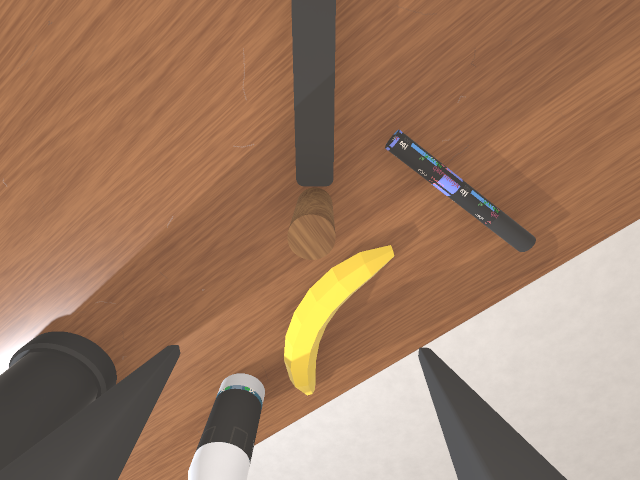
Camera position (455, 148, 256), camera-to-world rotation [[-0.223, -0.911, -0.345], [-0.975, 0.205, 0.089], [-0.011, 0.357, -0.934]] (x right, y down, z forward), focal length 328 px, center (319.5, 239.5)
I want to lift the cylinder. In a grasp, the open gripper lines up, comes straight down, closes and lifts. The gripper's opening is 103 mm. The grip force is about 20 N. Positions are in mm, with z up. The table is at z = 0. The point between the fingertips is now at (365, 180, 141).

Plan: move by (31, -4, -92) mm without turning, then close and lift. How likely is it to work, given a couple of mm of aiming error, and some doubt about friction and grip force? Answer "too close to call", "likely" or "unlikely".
likely

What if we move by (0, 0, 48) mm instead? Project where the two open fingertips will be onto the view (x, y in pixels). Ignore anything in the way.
(113, 458) and (463, 462)

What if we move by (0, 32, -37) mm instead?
(151, 315) and (340, 316)

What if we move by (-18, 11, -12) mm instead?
(182, 366) and (393, 368)

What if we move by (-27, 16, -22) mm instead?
(187, 367) and (383, 369)
